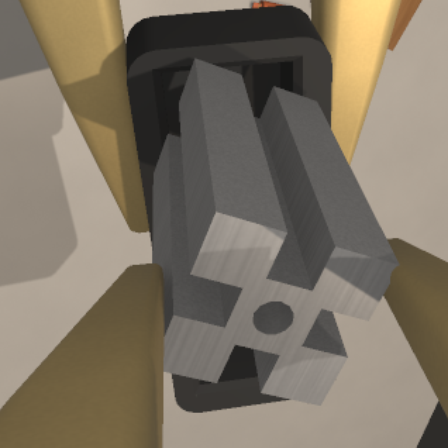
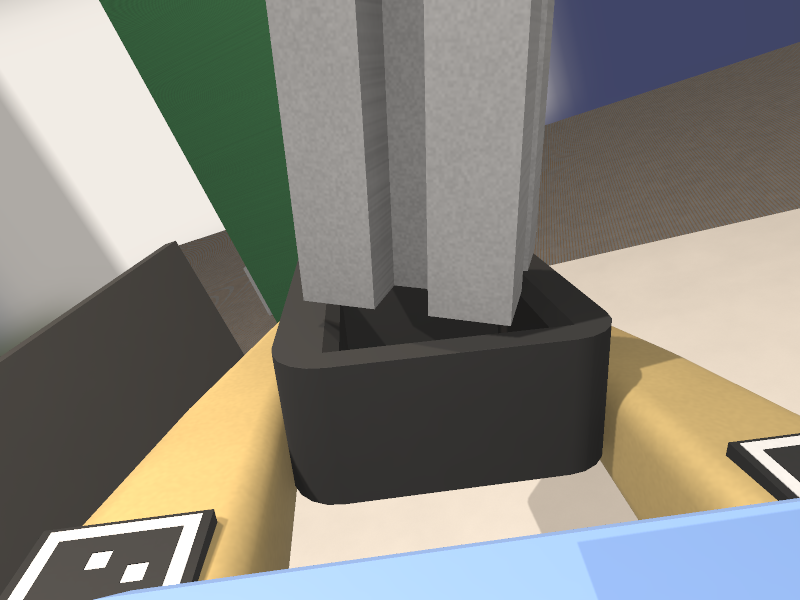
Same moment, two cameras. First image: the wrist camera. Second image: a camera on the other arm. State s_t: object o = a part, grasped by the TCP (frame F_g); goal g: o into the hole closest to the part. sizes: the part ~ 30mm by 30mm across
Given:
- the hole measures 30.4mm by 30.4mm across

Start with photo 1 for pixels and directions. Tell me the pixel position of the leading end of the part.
(234, 138)

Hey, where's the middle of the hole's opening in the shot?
(232, 130)

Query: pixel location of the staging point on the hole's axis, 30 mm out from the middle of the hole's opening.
(250, 197)

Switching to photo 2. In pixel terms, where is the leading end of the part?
(430, 271)

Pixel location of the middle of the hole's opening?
(431, 295)

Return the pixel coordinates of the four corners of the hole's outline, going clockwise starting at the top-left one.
(339, 276), (497, 260), (555, 320), (337, 344)

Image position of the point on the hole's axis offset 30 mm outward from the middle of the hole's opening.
(419, 100)

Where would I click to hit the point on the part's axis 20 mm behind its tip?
(429, 144)

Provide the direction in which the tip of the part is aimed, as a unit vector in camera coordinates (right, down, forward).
[0.03, 0.90, 0.43]

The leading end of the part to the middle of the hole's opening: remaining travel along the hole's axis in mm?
4.0 mm

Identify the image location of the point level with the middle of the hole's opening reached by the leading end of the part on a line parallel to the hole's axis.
(431, 294)

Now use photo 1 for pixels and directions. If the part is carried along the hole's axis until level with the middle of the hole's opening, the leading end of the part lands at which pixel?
(232, 130)

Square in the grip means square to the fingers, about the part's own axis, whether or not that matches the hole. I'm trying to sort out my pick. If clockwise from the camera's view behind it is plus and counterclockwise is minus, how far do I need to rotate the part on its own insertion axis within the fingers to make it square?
-25°

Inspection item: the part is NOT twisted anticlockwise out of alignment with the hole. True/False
True

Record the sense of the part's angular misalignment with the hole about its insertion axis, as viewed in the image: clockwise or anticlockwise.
clockwise

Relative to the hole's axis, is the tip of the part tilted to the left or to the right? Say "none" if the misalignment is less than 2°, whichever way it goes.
none

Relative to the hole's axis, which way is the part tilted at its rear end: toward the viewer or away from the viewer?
Toward

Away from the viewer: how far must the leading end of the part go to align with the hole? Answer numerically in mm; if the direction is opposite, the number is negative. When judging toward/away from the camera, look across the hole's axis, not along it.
-0.1
